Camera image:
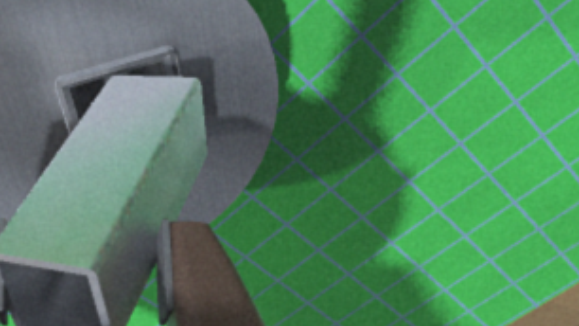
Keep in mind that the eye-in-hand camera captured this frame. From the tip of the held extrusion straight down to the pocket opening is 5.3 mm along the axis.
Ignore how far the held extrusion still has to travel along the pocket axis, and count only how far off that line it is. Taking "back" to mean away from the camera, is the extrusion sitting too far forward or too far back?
too far forward
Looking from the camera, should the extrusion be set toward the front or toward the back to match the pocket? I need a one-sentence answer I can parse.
It should be set toward the back.
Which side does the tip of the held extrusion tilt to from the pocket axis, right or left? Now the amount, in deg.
right, 28 degrees
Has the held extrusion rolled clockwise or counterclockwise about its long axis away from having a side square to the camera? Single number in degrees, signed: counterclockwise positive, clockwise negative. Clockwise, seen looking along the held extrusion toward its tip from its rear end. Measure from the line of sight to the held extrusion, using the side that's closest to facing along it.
32
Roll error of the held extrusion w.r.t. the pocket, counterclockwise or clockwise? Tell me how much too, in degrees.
clockwise, 4 degrees
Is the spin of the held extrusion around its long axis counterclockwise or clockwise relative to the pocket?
clockwise
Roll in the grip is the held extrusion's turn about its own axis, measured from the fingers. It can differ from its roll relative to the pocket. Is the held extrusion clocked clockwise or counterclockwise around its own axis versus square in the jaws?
counterclockwise
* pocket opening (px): (127, 119)
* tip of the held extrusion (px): (159, 118)
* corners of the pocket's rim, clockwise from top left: (69, 90), (164, 63), (180, 146), (93, 169)
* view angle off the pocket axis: 29 degrees
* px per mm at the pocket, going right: 4.5
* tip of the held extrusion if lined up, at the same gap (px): (129, 131)
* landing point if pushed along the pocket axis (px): (155, 106)
